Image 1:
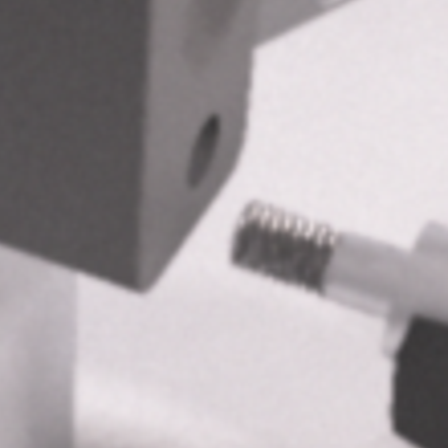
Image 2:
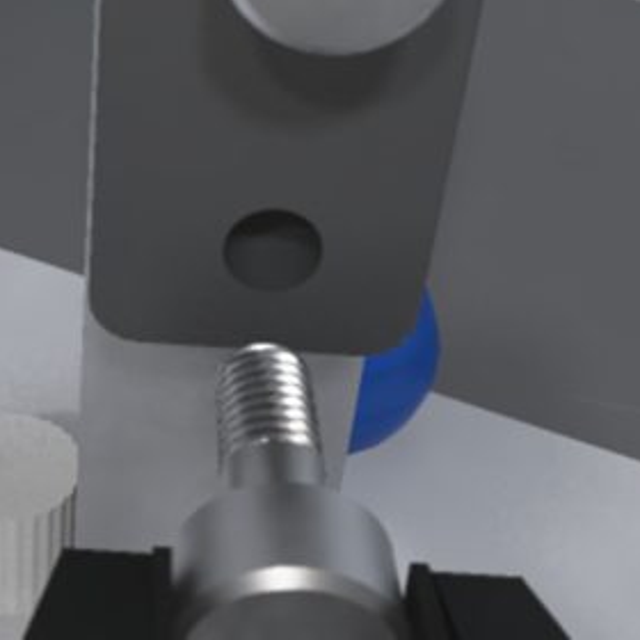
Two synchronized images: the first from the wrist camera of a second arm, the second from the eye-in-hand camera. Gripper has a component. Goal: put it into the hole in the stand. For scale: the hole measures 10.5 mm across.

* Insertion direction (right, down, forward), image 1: [-0.90, -0.32, 0.30]
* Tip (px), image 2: (263, 378)
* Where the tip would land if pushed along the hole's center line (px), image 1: (197, 217)
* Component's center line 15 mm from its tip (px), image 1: (346, 268)
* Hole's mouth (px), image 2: (272, 251)
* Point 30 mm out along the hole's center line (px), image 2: (299, 463)
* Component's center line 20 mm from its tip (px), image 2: (277, 531)
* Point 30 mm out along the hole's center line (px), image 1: (420, 221)

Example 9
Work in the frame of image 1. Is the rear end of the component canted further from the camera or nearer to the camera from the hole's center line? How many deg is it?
0.1° nearer
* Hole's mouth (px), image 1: (203, 151)
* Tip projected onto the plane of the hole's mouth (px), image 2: (259, 338)
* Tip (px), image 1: (241, 232)
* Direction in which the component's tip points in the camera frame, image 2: [0.03, -0.43, 0.90]

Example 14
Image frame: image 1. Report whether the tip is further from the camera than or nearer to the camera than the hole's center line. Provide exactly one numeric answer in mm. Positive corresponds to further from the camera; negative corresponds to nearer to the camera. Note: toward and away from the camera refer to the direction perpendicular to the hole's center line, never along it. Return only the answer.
7.4
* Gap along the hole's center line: 6.5 mm
